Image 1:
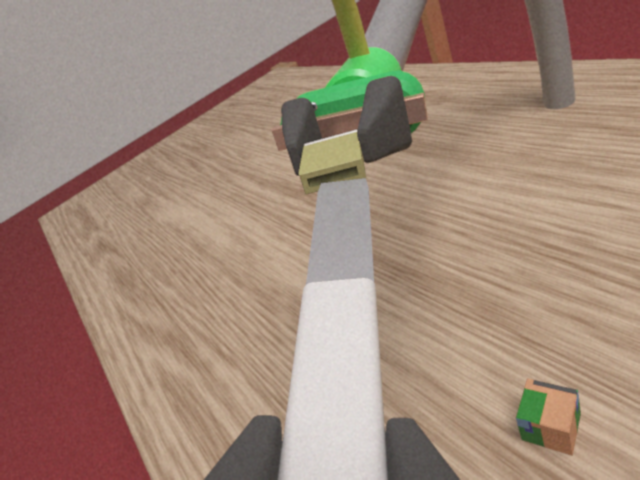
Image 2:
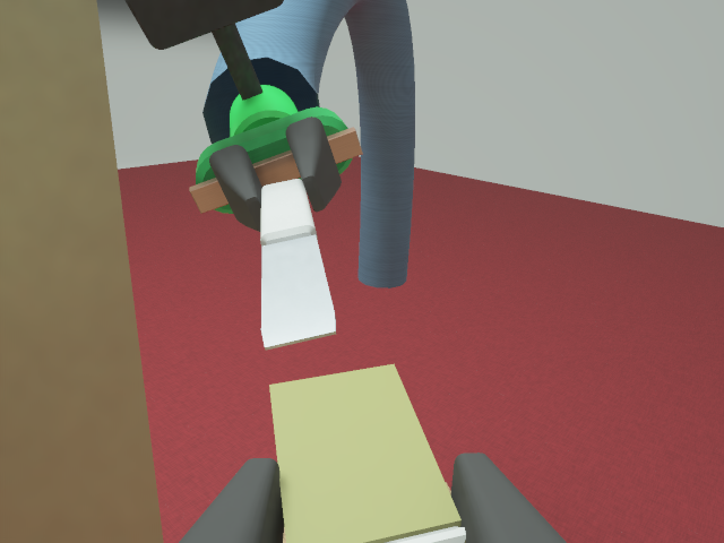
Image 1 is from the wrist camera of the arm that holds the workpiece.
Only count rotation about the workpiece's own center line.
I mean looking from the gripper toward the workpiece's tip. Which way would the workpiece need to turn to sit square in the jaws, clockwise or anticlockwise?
clockwise
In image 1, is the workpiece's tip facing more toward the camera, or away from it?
away
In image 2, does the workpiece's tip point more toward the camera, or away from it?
toward
